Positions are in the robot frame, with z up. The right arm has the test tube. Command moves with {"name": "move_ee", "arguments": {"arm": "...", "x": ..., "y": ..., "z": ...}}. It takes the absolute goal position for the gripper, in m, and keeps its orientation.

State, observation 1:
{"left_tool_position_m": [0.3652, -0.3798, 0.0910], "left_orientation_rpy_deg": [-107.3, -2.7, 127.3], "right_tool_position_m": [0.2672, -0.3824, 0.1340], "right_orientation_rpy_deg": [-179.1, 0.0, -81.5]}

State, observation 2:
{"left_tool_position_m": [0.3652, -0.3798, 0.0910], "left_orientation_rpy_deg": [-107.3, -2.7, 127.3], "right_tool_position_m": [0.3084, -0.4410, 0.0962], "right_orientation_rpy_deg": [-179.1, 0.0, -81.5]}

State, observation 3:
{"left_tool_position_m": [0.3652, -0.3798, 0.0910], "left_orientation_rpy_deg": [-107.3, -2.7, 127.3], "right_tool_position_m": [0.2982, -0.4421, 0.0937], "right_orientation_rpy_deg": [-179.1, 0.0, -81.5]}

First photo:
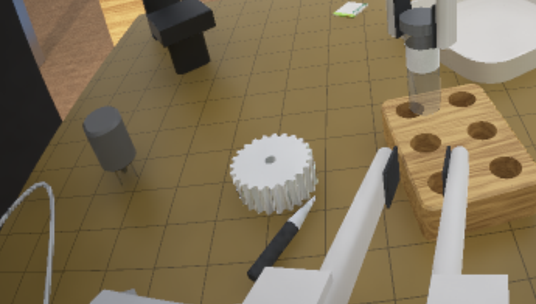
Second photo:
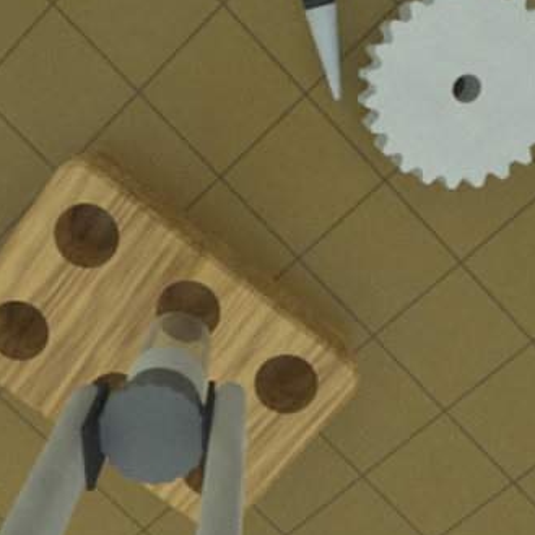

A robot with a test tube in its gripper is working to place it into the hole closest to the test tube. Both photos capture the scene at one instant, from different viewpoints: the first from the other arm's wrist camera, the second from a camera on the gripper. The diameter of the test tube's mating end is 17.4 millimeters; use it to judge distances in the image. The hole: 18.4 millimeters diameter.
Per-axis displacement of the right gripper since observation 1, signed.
[0.0310, -0.0597, -0.0403]
